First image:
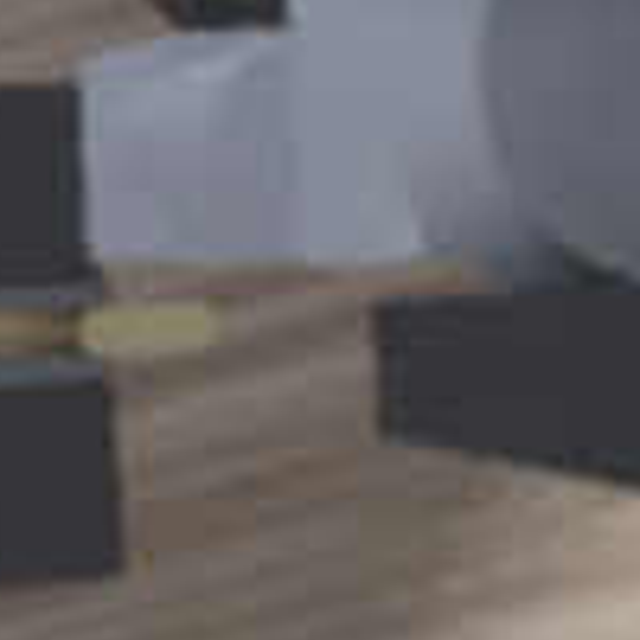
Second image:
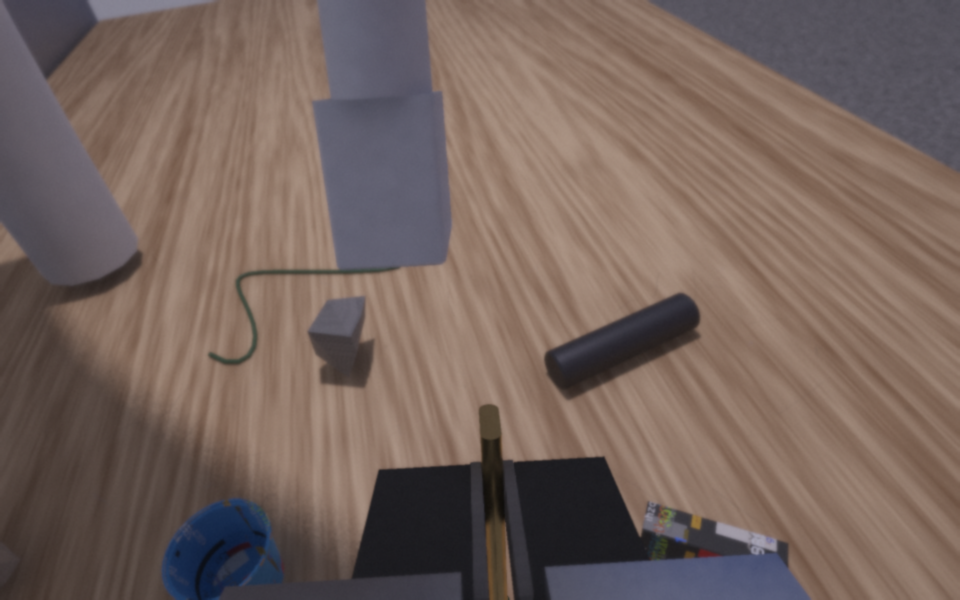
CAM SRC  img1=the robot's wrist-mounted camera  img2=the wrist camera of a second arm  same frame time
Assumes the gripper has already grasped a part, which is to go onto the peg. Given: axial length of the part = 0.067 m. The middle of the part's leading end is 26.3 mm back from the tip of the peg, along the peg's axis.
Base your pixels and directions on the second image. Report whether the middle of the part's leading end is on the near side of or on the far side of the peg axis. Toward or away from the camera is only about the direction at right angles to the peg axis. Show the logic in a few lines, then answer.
The second image: leading end at [401, 245], peg at [489, 420]
The first image: leading end at [233, 157], peg at [148, 328]
Let g be the gap along the axis, d the offset away from the second image's camera, and s the offset to the right in the second image
s ≈ -9.8 mm
In the second image it looks 21.0 mm out along the axis: 0.84 g + 0.54 d + 0.04 s = 21.0
In the first image it looks 5.0 mm out along the axis: 0.27 g + 0.96 d + 0.1 s = 5.0
Solving: g = 26.2 mm, d = -1.1 mm
Answer: Near side
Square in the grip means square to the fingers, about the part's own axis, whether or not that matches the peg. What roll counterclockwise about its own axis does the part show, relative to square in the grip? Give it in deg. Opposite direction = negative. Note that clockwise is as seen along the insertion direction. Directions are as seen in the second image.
1
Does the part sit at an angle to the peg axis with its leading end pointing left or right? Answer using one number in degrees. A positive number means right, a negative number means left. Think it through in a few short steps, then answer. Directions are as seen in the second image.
Leading end at [401, 245]
20 mm back along its center line: [381, 66]
If it were straight, that would be at [383, 65]
The difference has a component of 1.8 px left
At about 9.38 px/mm, that's 1.8 / 9.38 = 0.2 mm
Its tail end leans asin(0.2 / 20) = 1° that way, so its leading end points right
Answer: 1
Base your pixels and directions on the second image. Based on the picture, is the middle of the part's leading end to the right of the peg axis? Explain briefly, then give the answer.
Leading end at [401, 245], peg at [489, 420]
Gap along the axis ≈ 26.3 mm
Pushed straight on, it lands at [419, 432]
Its miss has a component of 71.2 px left
Scale that way ≈ 7.26 px/mm
Offset = 71.2 / 7.26 = 9.8 mm
Answer: No
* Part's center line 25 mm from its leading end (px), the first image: [378, 131]
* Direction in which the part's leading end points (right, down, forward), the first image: [-0.35, -0.02, 0.94]
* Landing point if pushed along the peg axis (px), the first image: [110, 175]
